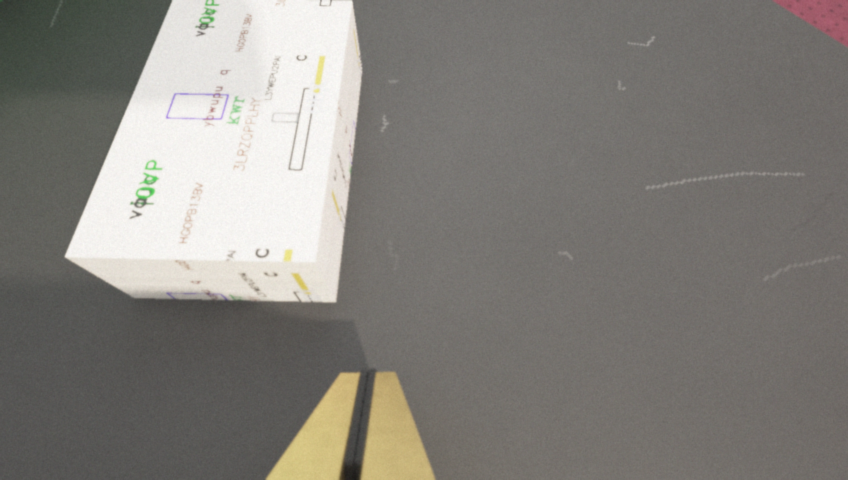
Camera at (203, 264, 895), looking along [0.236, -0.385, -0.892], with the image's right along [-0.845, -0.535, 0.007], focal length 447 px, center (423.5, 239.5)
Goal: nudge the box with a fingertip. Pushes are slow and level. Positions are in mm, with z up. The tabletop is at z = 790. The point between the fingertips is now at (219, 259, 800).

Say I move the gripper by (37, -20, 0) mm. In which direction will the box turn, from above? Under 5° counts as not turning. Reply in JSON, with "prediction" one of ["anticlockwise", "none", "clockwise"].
{"prediction": "none"}

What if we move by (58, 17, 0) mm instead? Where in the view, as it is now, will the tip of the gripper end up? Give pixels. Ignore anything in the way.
(109, 313)
